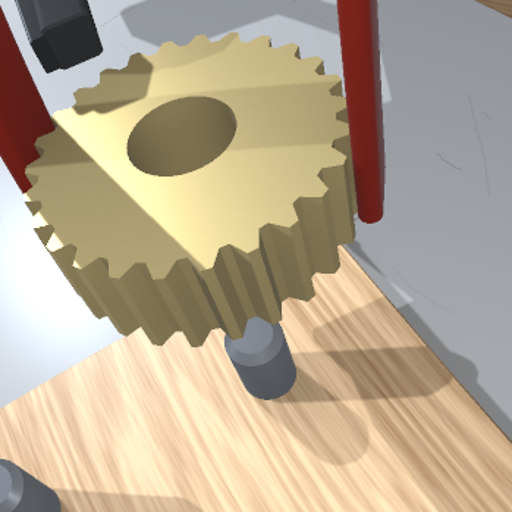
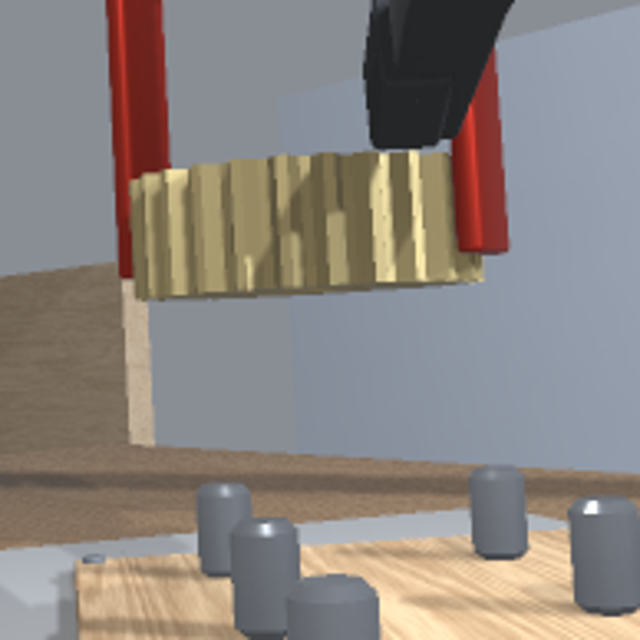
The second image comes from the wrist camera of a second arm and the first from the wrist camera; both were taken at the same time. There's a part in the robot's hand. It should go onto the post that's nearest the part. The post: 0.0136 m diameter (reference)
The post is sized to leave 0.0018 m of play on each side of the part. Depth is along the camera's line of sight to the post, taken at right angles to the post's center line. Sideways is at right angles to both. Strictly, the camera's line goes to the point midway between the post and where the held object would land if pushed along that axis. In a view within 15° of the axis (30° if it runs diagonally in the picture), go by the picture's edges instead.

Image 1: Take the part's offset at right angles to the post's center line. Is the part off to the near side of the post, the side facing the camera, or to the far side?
near
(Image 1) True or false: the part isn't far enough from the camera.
True
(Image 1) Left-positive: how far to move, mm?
1 mm
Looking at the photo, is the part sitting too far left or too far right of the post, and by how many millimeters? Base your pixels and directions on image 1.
Too far right, 1 mm
